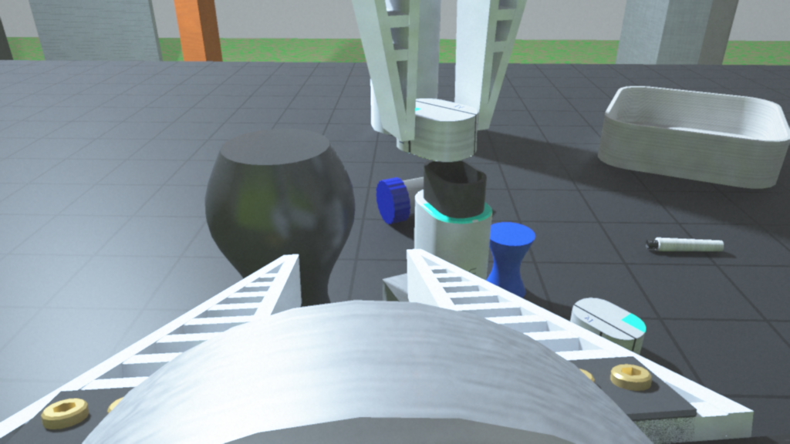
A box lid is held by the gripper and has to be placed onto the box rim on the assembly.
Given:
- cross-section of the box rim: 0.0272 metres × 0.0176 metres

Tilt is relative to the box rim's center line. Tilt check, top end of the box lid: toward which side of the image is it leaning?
Left

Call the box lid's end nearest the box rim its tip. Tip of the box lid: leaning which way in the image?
Right

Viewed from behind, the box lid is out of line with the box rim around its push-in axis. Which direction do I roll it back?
Clockwise

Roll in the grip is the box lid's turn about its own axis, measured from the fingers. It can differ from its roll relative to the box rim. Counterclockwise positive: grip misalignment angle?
+23°

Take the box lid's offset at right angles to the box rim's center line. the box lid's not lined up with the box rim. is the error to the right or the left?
to the left

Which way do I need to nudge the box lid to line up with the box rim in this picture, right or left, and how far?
Right, 7 mm
